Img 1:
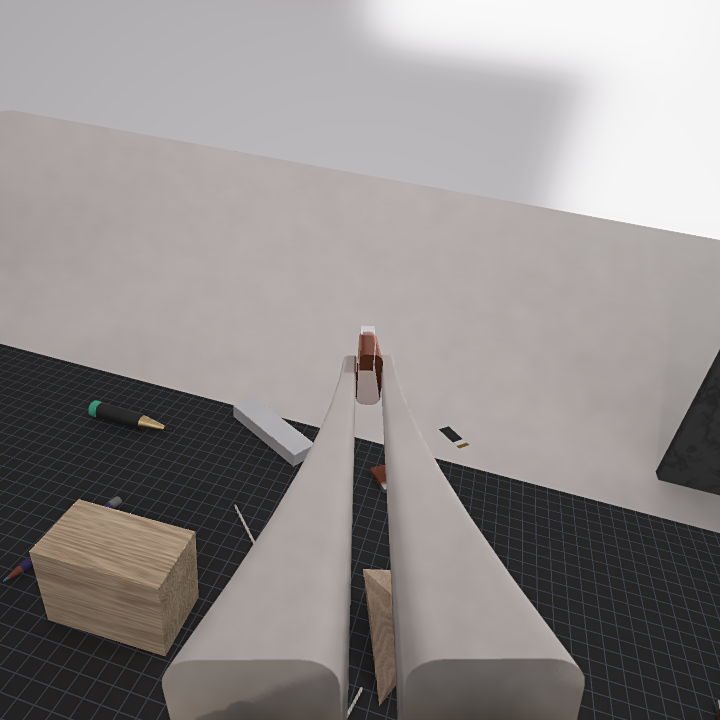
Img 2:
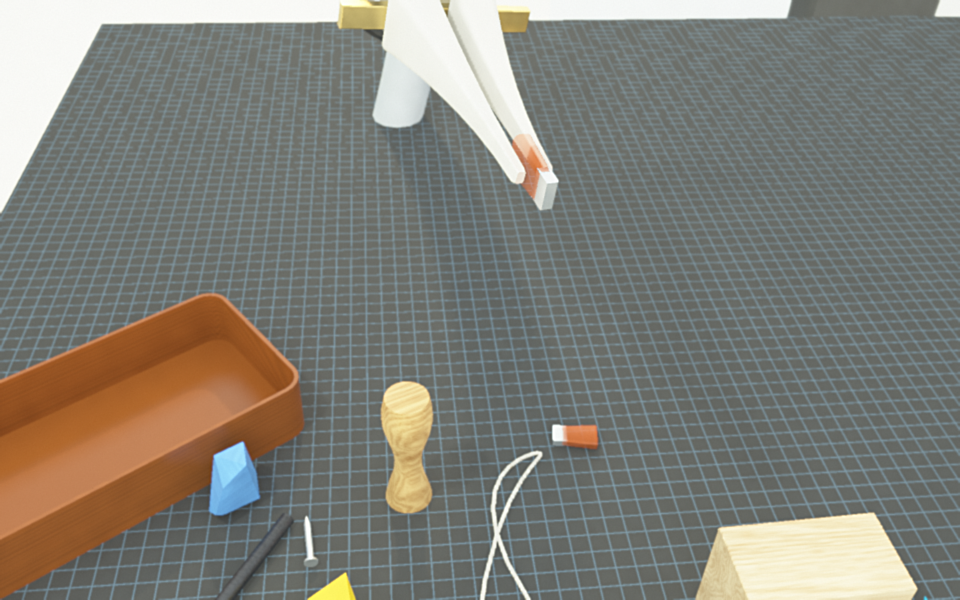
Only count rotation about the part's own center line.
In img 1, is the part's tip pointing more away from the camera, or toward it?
away

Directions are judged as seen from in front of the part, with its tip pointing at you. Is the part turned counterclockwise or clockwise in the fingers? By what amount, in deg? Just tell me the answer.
4° counterclockwise

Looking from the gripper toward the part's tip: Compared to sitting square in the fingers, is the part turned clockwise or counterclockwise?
clockwise

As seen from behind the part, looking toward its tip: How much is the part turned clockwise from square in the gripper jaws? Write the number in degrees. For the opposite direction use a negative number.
+4

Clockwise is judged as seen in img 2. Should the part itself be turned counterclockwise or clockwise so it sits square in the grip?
clockwise
